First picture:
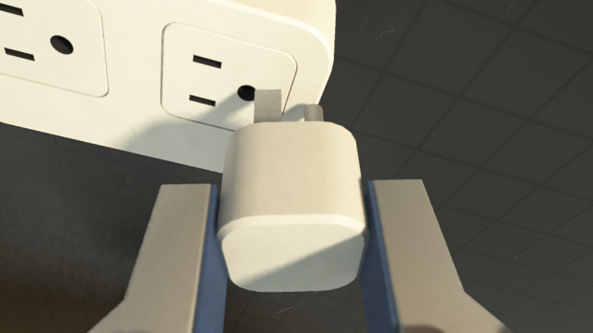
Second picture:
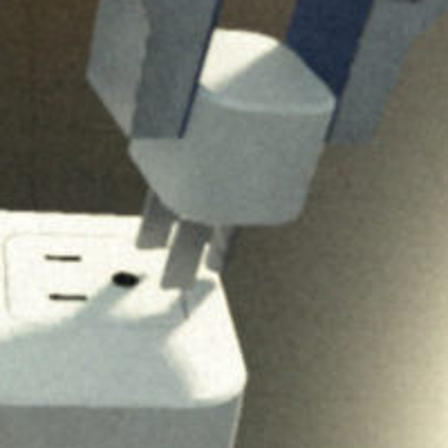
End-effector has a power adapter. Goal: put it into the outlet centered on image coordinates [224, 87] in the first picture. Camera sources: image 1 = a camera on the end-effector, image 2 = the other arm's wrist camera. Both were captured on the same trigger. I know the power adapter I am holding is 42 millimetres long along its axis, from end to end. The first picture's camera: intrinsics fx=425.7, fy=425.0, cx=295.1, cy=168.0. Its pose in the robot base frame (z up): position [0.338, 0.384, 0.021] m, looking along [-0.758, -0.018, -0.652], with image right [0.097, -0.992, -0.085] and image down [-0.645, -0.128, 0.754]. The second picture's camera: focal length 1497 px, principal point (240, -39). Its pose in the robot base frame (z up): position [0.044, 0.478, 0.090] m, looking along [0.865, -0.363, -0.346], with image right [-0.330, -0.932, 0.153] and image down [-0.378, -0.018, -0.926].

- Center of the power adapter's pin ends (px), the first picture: (289, 109)
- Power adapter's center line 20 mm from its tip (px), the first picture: (291, 171)
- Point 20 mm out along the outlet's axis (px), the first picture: (207, 143)
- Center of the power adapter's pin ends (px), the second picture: (187, 268)
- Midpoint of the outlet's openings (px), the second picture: (93, 278)
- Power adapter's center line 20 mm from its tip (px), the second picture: (215, 175)
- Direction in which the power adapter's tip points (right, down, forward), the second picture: [-0.26, 0.91, 0.32]
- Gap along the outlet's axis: 2.6 mm
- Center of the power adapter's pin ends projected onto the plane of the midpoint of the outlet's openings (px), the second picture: (185, 280)
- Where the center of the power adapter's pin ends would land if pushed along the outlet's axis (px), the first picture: (290, 103)

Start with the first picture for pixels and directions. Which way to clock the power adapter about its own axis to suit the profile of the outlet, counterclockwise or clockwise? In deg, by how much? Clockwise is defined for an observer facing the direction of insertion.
Clockwise, 15°

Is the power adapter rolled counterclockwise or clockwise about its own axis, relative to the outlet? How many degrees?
Counterclockwise, 15°

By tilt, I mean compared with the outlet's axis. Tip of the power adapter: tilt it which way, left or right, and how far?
7° to the right
